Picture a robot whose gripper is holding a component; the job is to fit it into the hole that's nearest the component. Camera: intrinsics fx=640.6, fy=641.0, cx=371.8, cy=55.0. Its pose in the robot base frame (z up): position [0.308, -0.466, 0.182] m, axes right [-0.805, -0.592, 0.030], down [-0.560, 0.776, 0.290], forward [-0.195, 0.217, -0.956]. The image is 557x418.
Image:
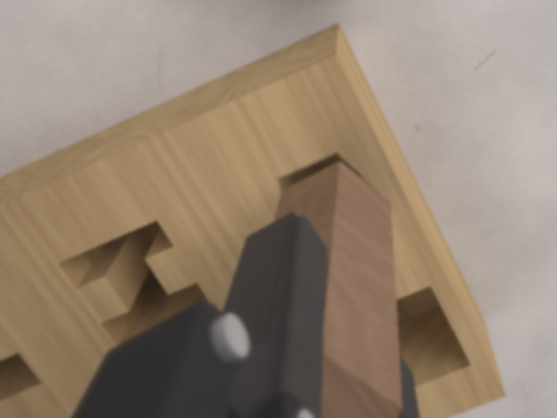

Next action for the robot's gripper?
Turn the component 5° clockwise, as seen from its back end. Shift the component 2.2 mm left and 4.9 mm away from the camera. Then slide it straight in.

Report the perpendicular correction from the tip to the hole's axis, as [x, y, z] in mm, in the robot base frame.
[-0.7, 5.3, 0.0]

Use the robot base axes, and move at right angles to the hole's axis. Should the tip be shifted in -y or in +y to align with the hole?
+y

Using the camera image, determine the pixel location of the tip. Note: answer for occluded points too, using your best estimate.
(334,212)

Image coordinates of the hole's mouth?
(326,204)

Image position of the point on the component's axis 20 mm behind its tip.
(329,263)

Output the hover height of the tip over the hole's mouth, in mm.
11.9

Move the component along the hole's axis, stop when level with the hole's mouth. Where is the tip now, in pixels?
(335,188)

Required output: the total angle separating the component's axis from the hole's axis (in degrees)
2
